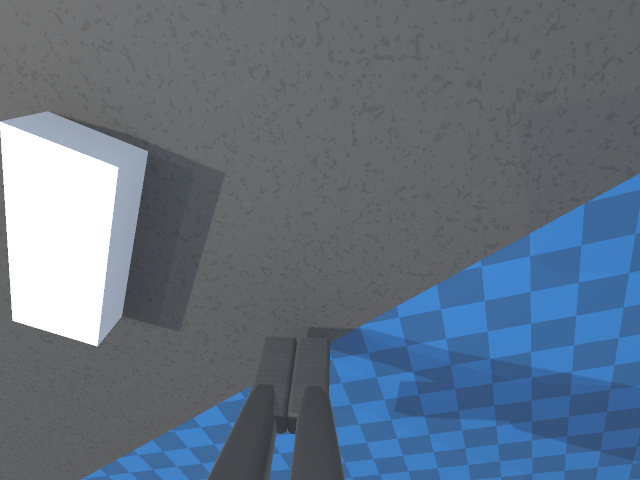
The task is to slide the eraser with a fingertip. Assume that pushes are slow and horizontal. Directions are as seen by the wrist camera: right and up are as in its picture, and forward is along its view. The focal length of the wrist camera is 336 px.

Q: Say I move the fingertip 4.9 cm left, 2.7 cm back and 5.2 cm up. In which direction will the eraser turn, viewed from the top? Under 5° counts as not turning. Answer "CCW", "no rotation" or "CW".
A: CCW

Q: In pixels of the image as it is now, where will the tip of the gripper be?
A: (68, 147)
